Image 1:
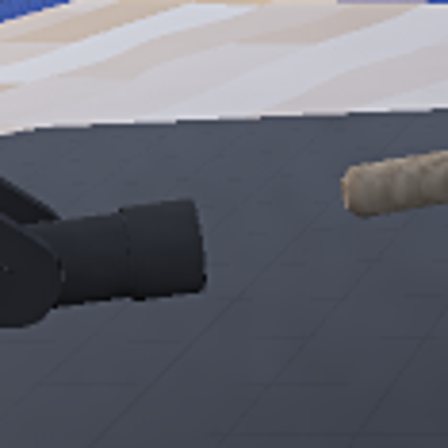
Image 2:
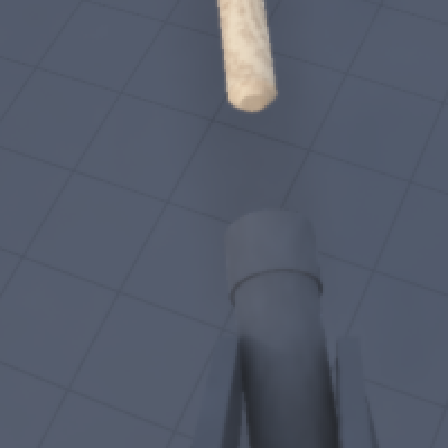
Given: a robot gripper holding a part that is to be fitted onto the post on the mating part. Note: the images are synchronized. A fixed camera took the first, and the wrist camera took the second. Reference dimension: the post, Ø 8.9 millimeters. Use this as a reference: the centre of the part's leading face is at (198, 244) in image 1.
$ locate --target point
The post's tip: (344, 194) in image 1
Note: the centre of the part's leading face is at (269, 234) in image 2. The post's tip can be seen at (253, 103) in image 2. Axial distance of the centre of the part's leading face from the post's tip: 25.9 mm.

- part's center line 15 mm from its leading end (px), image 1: (108, 257)
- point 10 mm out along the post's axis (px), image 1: (287, 204)
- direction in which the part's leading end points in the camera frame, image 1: [0.97, -0.13, 0.21]
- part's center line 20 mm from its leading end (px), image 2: (281, 334)
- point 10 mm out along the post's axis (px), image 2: (258, 146)
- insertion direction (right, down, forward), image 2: [-0.14, -0.86, 0.49]
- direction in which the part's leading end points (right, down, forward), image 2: [-0.13, -0.85, 0.52]
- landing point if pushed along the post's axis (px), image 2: (254, 117)
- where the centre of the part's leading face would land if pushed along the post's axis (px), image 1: (347, 218)

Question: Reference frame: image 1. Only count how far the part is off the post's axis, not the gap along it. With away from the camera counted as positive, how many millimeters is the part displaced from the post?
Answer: 1.2 mm

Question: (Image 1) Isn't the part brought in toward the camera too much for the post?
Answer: No

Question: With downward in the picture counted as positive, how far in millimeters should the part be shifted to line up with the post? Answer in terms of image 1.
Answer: -4.0 mm

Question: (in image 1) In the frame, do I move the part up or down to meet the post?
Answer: up
